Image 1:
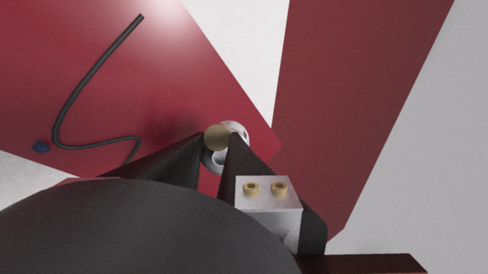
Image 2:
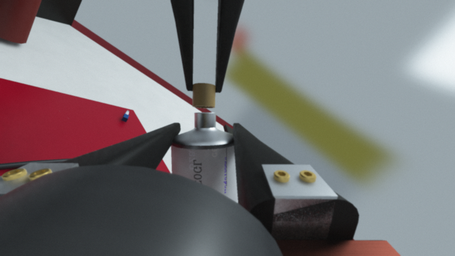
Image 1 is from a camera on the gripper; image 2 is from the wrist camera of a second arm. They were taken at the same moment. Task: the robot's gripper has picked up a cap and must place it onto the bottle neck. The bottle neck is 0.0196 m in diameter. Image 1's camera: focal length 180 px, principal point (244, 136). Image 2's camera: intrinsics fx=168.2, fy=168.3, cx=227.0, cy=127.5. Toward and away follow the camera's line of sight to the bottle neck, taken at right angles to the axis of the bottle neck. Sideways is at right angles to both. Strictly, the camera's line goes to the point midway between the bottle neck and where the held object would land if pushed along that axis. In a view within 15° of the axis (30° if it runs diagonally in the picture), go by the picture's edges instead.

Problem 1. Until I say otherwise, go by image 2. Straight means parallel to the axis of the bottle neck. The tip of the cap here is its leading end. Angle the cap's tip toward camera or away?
away

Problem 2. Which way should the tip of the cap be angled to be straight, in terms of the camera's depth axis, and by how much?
Away from the camera, 5°

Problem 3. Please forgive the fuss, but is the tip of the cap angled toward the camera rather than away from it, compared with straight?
Yes

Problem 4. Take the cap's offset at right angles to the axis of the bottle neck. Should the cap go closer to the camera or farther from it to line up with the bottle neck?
Closer

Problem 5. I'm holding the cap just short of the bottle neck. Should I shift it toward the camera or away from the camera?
I should shift it toward the camera.

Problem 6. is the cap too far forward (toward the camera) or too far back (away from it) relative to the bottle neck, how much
too far back, 25.8 mm
